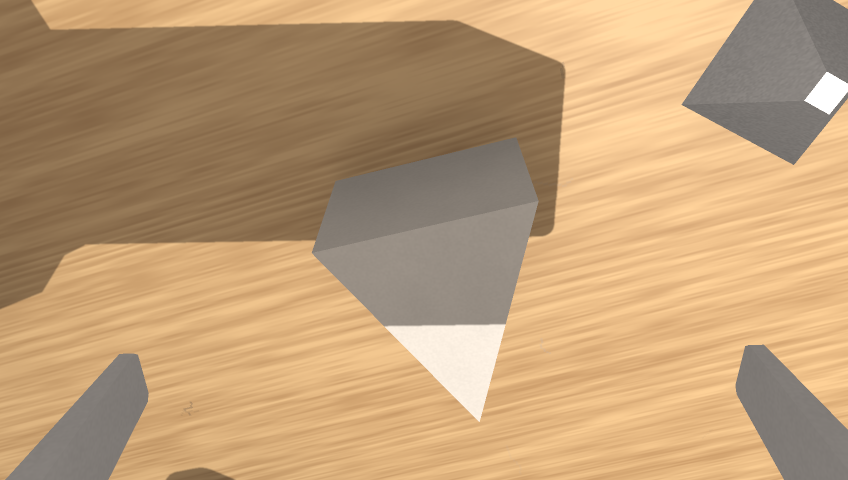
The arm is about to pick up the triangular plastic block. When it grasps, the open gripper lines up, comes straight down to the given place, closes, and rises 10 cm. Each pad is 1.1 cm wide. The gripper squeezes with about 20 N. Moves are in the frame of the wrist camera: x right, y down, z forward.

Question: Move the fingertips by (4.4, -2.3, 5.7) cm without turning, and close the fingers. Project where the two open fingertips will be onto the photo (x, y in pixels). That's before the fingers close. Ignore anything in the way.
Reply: (397, 244) and (804, 237)

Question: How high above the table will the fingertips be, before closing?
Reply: 1.5 cm

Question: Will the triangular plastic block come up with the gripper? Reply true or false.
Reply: false
